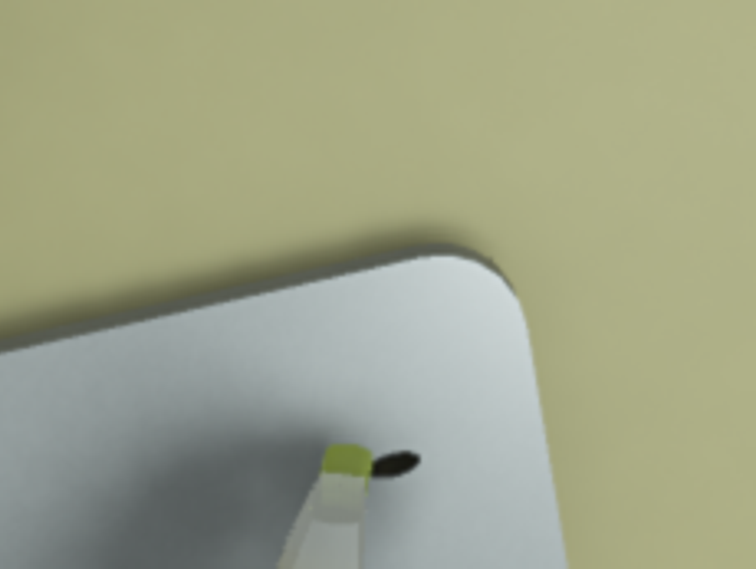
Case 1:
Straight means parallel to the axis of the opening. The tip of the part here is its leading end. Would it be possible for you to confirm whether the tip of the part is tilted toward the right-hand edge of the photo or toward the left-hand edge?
It is tilted toward the right-hand edge.
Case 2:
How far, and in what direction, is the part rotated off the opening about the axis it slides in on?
18 degrees clockwise
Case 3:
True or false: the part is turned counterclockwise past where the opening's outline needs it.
False
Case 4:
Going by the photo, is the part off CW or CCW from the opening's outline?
It's off 18° CW.
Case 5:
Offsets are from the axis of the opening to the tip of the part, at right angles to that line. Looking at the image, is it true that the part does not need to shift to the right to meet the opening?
No
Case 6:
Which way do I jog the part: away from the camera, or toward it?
away
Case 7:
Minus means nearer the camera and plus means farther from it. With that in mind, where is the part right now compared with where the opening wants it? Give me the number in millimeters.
-1.8 mm
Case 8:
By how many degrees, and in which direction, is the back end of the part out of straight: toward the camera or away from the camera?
9°, away from the camera
